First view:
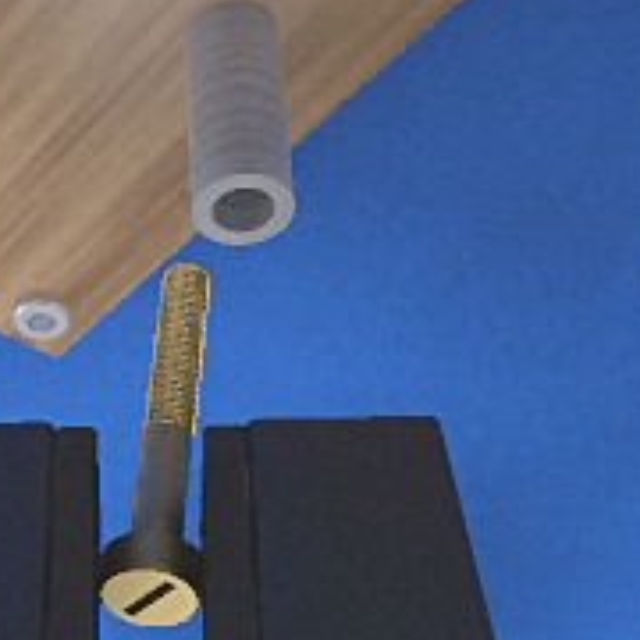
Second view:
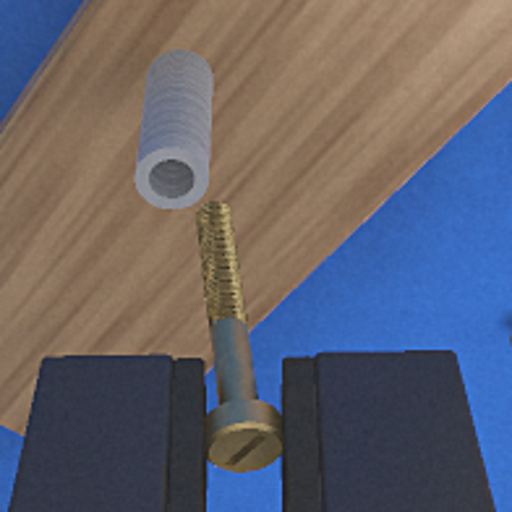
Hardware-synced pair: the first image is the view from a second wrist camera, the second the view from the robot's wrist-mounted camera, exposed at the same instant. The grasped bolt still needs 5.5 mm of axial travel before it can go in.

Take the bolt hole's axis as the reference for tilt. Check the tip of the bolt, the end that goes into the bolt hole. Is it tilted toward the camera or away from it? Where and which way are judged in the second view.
Toward the camera
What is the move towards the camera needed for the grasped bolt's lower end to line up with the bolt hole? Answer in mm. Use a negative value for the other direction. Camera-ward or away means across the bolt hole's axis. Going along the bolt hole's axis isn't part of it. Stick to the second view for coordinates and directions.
-0.5
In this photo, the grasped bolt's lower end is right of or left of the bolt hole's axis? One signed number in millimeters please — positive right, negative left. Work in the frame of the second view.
3.7
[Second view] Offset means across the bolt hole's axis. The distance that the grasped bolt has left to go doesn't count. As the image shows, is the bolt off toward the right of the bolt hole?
Yes
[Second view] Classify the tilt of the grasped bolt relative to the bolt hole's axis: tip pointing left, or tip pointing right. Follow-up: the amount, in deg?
6.6° left
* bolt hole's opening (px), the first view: [243, 210]
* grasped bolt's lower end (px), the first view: [186, 278]
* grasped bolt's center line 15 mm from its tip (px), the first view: [165, 456]
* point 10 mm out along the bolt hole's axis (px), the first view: [250, 329]
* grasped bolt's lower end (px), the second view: [213, 213]
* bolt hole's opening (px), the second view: [171, 179]
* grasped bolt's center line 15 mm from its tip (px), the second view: [230, 345]
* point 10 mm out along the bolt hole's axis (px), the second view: [166, 249]
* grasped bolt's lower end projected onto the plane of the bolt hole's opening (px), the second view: [214, 176]
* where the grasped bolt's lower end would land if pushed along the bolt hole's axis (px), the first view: [184, 214]
